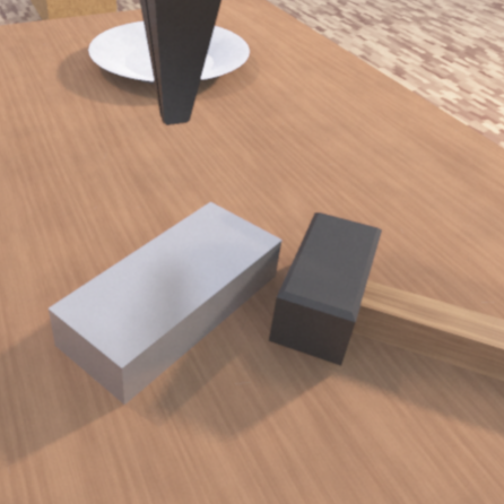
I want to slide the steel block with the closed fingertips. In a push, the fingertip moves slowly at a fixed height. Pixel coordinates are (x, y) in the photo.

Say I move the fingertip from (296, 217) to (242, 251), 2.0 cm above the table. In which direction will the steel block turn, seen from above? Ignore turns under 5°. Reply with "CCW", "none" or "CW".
none
